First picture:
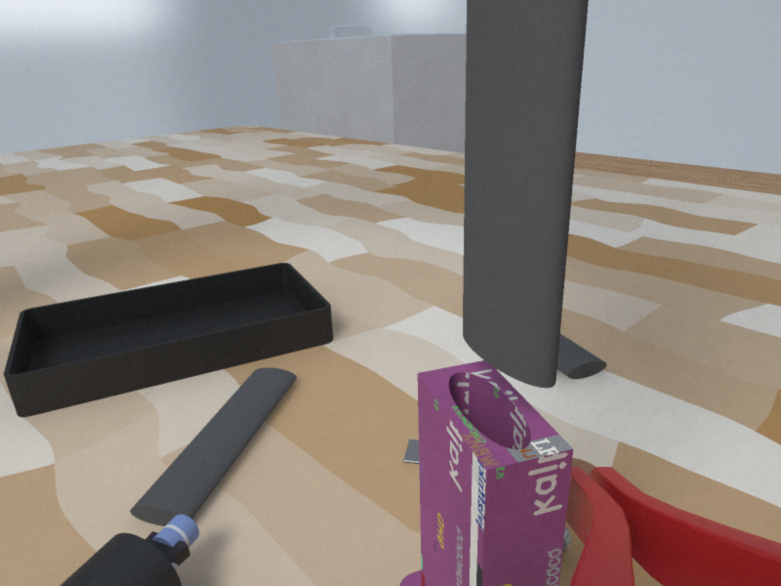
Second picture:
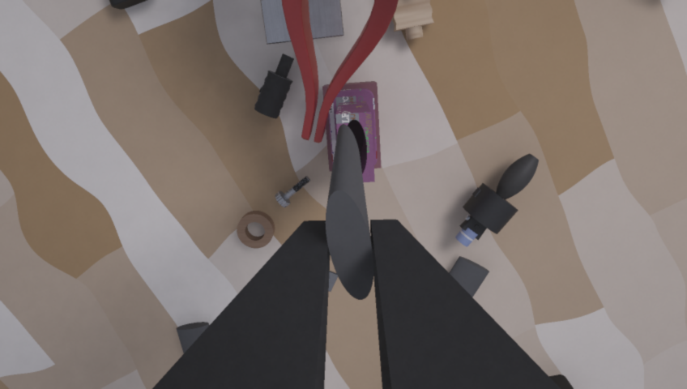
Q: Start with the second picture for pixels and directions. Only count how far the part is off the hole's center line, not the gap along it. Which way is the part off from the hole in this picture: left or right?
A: left

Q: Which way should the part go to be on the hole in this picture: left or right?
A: right

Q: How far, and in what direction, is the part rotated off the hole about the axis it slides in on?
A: 8 degrees counterclockwise

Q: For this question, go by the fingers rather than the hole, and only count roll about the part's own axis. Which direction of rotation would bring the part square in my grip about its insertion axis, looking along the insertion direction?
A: Clockwise

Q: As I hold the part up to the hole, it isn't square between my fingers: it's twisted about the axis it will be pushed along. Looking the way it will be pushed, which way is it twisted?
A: Counterclockwise

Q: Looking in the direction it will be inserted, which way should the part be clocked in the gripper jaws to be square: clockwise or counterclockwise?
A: Clockwise
